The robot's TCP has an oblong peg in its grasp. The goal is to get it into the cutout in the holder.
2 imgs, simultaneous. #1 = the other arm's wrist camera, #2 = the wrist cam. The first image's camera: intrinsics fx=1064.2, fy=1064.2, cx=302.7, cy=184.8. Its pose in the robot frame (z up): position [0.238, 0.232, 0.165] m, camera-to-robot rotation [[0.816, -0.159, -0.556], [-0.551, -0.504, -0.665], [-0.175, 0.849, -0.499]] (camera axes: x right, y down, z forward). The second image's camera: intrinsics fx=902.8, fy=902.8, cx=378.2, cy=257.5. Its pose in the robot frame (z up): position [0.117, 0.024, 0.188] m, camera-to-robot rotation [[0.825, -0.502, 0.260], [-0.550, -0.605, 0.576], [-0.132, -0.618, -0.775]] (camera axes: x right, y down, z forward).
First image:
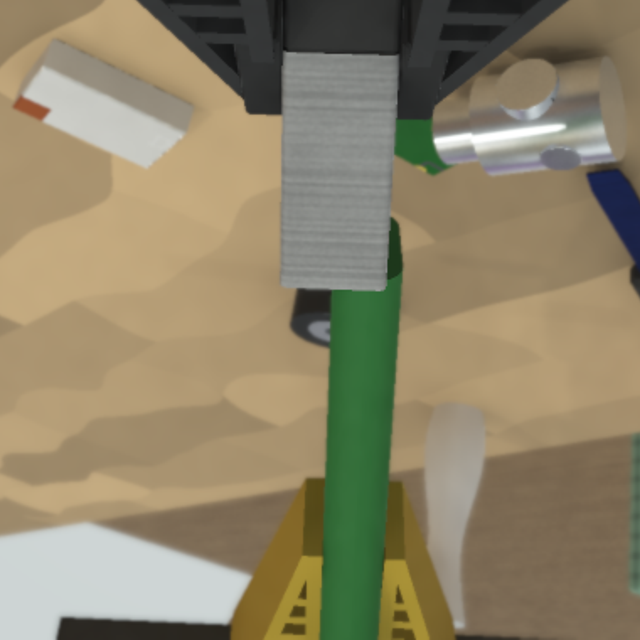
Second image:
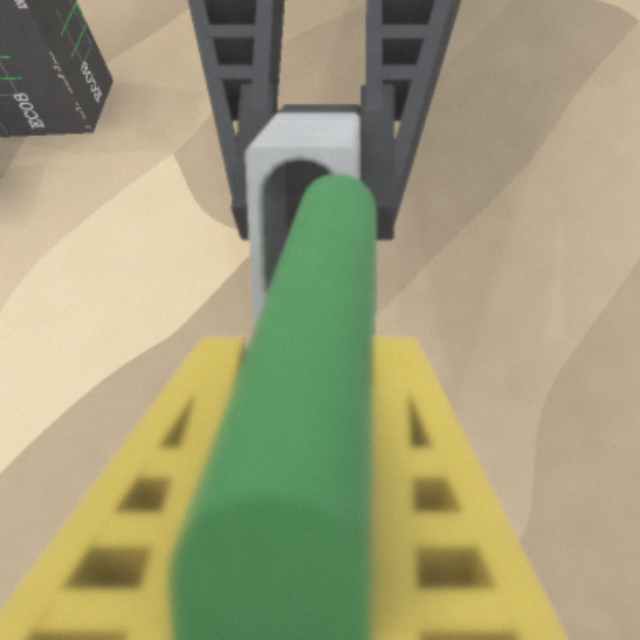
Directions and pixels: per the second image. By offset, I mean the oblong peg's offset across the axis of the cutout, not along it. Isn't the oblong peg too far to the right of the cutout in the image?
Yes
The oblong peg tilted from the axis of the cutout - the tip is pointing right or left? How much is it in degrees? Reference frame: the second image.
0 degrees
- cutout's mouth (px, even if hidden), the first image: (333, 243)
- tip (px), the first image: (367, 244)
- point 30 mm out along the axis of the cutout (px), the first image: (328, 395)
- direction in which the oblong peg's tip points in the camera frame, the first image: [0.02, -0.91, -0.42]
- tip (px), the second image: (338, 255)
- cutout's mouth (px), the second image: (302, 244)
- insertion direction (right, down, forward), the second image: [0.00, -0.28, 0.96]
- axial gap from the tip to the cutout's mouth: 0.7 mm
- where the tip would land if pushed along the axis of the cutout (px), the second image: (339, 254)
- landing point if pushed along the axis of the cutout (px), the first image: (367, 240)
